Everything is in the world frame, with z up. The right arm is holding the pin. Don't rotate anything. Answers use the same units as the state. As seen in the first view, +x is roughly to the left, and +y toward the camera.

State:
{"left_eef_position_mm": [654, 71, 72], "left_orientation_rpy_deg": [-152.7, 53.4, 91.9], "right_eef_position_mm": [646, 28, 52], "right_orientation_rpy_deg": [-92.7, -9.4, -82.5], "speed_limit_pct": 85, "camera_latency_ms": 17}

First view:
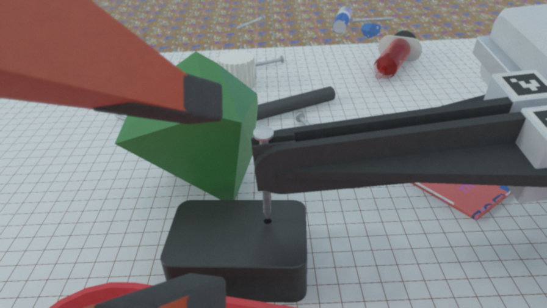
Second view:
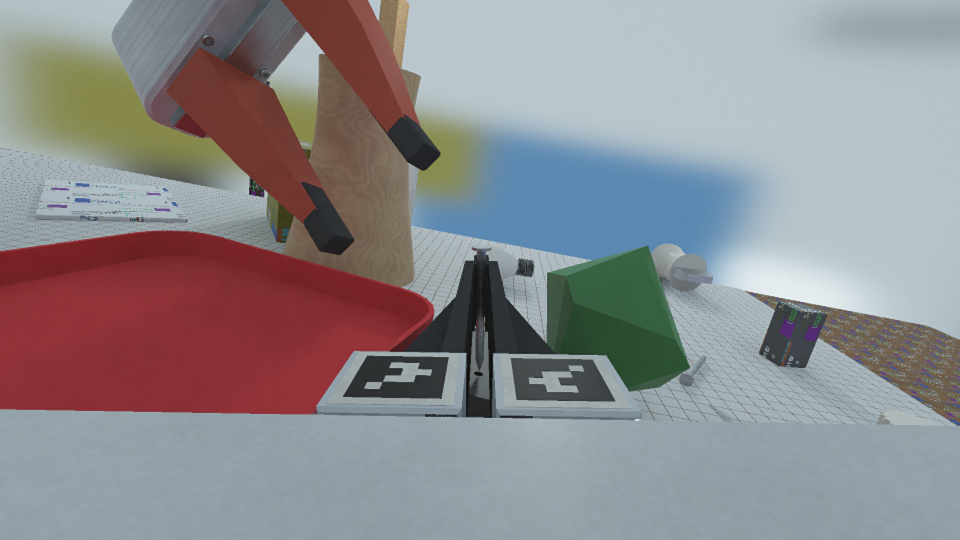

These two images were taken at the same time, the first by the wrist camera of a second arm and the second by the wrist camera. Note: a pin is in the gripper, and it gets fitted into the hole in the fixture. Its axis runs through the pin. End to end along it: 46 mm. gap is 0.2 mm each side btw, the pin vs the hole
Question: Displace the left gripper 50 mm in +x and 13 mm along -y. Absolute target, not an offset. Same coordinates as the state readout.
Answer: [704, 58, 72]
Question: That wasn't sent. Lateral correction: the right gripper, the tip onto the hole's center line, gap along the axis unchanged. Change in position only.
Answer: [0, 0, 0]
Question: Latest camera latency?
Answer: 17 ms
